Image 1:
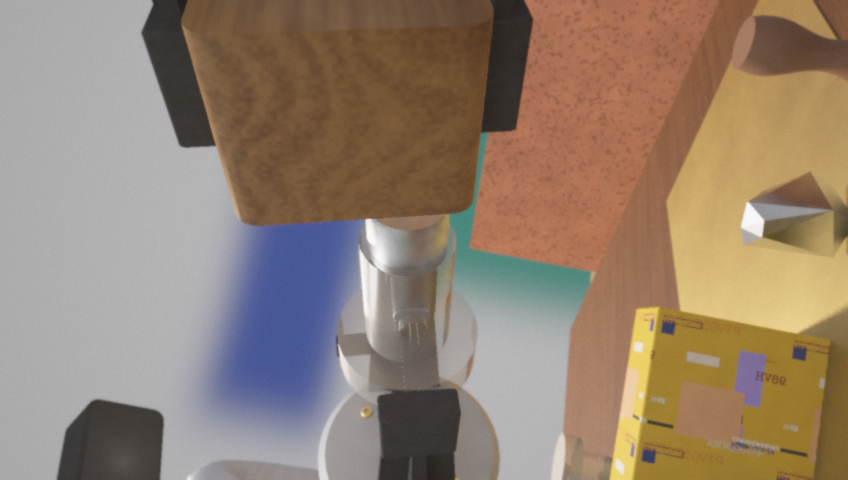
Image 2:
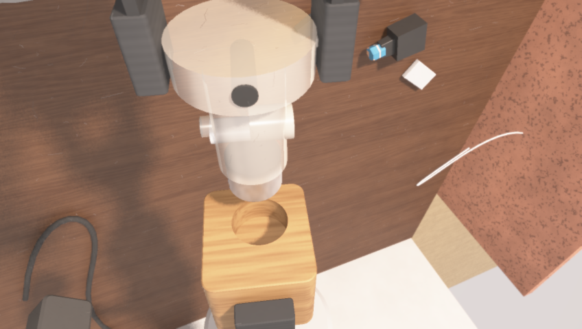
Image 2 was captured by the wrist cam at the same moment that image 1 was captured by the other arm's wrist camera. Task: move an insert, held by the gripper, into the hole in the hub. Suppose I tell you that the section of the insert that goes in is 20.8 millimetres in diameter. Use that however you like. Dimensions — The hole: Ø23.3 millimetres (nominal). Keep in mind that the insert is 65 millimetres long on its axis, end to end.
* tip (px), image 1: [407, 201]
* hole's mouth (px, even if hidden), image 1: [377, 146]
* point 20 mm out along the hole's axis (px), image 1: [380, 211]
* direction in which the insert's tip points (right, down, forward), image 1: [0.02, -0.69, -0.72]
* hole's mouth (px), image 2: [259, 220]
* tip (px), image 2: [255, 182]
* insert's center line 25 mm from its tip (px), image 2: [250, 136]
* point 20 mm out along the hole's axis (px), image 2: [256, 190]
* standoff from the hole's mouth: 16.9 mm
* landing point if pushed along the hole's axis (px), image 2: [258, 207]
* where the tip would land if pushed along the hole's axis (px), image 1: [407, 145]

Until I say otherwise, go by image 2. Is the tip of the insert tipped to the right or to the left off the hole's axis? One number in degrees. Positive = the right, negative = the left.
0.0

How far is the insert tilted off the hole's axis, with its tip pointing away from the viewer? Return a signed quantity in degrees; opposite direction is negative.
0.0

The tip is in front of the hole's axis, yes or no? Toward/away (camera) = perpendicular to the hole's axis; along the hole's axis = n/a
no
